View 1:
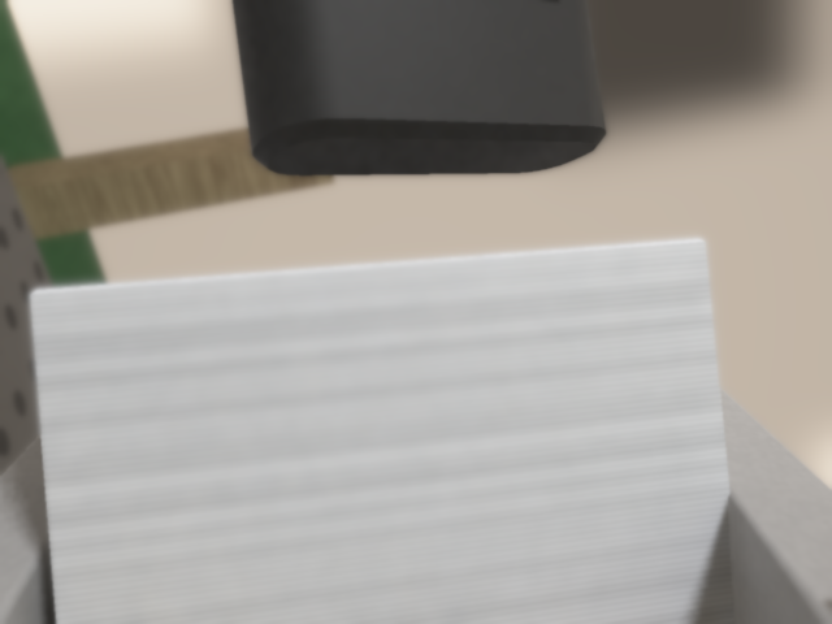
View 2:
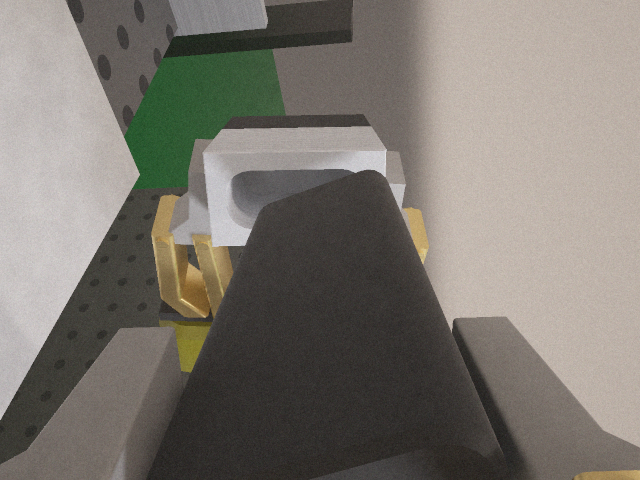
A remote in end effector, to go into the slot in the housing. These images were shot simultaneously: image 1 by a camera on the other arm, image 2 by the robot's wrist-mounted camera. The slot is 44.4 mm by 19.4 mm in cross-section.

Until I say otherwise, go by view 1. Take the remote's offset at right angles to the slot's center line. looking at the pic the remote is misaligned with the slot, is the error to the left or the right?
to the right

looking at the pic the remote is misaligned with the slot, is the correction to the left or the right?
to the left

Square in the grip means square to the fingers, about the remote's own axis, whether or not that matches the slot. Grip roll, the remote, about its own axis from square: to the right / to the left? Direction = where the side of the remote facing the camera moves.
right

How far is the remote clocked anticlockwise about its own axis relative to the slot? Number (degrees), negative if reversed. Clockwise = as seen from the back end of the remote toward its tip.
20

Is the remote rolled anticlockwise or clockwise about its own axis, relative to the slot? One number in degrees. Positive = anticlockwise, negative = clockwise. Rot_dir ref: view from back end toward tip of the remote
20

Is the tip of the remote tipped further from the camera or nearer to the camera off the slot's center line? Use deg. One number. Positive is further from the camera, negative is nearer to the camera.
-1

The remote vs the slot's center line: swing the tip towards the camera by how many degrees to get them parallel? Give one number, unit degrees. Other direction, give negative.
-1

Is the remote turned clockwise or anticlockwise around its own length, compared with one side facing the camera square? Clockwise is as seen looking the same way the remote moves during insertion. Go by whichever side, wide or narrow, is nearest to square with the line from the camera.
anticlockwise

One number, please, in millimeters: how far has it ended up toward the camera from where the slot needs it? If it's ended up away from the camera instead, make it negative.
-1.7 mm

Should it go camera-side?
Yes.

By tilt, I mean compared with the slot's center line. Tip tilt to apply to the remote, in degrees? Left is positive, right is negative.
+3°

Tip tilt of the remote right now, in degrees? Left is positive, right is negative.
-3°
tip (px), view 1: [443, 159]
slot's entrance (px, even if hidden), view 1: [376, 275]
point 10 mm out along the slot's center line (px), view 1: [368, 181]
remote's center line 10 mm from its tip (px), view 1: [430, 68]
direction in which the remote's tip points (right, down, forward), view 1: [0.14, 0.99, -0.04]
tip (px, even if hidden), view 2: [324, 210]
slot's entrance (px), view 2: [296, 199]
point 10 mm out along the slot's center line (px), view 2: [295, 210]
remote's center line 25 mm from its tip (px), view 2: [322, 240]
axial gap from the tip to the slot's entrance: 12.1 mm
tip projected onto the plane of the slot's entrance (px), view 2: [322, 197]
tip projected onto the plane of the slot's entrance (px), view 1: [453, 270]

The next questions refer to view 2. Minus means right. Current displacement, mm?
-8.4 mm

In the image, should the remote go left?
Yes
